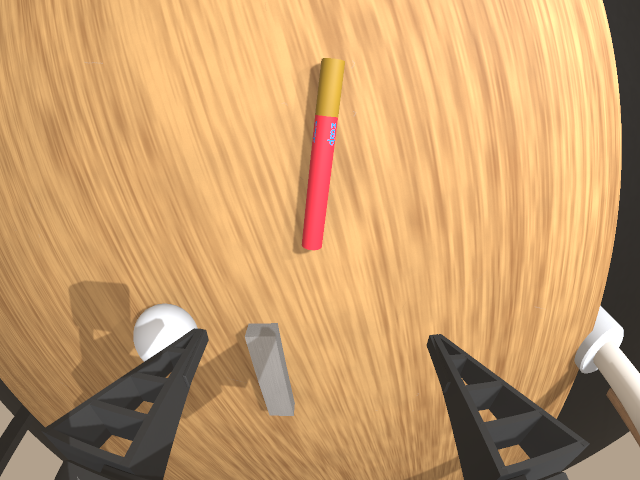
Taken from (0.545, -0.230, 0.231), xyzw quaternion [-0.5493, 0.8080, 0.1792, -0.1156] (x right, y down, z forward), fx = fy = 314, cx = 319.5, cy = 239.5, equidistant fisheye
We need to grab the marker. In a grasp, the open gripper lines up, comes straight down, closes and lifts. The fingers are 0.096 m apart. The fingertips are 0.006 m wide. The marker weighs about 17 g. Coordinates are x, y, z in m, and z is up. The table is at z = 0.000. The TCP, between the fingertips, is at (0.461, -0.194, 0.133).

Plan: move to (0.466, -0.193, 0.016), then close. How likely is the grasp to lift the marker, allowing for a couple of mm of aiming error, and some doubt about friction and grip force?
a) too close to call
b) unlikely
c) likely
b

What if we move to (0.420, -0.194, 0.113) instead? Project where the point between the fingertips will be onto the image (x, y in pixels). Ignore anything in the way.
(346, 365)

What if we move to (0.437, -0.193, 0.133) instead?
(335, 376)

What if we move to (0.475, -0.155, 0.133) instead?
(221, 339)

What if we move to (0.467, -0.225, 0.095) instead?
(371, 262)
